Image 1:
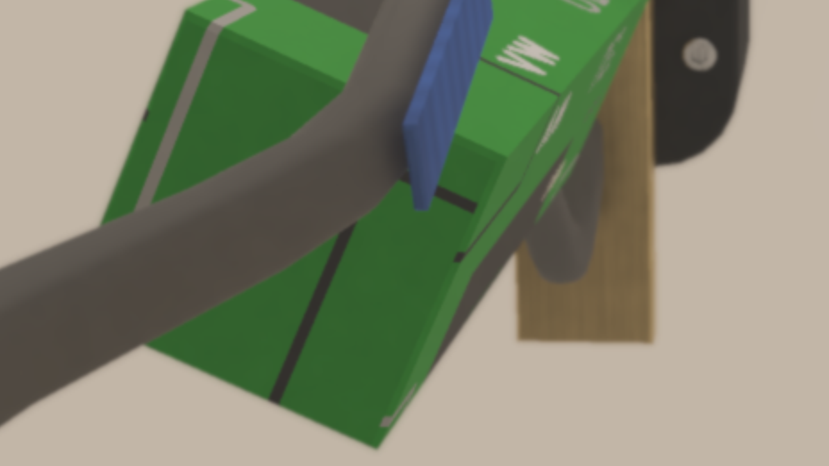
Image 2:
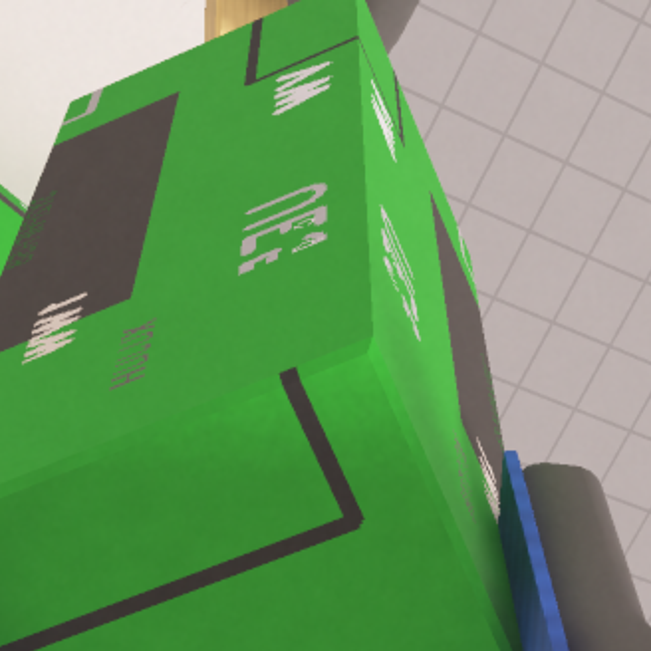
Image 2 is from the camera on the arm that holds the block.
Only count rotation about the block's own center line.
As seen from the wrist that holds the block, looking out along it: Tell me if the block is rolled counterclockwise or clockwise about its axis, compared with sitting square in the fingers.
counterclockwise

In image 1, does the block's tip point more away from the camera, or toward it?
toward
